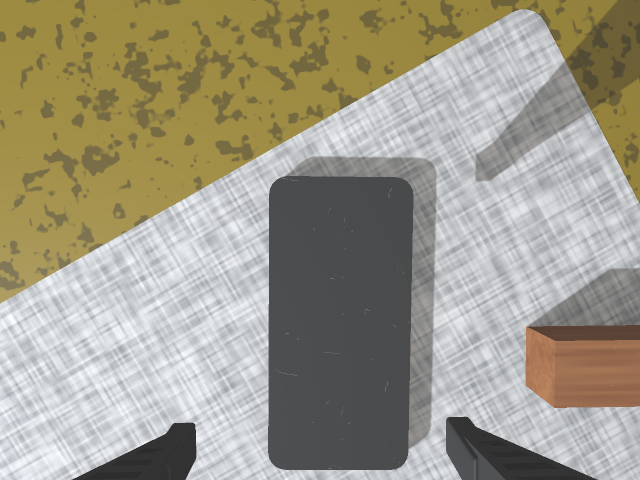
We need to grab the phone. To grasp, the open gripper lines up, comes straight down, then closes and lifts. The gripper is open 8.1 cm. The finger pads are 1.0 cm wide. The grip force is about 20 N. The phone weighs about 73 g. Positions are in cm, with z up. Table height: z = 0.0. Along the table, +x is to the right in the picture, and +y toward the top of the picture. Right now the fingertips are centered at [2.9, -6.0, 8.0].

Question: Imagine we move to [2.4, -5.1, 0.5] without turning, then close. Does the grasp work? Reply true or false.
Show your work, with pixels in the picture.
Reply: Open fingertips: [229, 342] and [389, 339]
Their height above the table: 0.5 cm
Way in: a finger hits the phone at [404, 330].
Answer: false
